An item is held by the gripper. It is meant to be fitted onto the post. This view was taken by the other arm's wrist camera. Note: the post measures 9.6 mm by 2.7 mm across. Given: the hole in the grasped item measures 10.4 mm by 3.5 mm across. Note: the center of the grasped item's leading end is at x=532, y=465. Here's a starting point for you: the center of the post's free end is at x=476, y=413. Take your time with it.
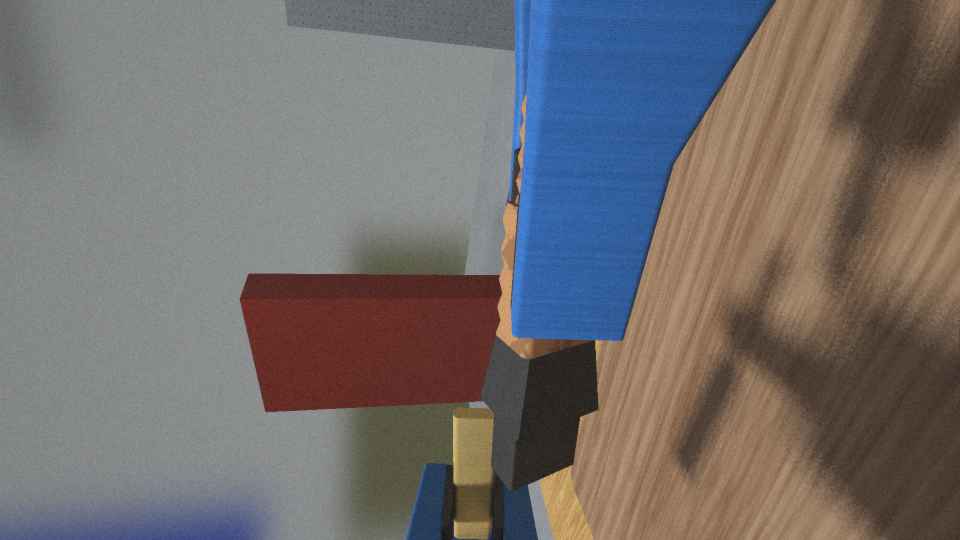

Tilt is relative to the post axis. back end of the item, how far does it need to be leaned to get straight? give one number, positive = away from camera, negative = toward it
-11°
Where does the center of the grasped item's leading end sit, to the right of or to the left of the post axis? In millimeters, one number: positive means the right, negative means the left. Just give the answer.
12
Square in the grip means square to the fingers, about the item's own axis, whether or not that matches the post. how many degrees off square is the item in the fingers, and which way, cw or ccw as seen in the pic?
30° ccw
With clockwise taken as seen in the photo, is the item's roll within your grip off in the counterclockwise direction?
Yes
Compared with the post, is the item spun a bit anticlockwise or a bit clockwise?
anticlockwise
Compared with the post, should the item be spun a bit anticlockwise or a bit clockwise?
clockwise
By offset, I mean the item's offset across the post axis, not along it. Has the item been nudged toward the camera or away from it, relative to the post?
Toward it
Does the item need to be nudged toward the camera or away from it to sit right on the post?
Away from it
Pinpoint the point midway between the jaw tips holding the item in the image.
x=556, y=278
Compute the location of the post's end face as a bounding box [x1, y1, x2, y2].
[453, 407, 499, 418]
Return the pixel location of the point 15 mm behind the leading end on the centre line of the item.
x=539, y=397
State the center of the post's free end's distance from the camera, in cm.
10.3 cm
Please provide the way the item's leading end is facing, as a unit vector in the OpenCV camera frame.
[-0.05, 0.92, 0.38]
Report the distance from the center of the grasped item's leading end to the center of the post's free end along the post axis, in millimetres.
1 mm
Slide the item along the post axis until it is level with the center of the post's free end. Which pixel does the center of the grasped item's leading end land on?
x=531, y=470
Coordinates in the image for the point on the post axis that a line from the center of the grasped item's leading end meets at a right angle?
x=476, y=408
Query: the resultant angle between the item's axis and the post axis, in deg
11°
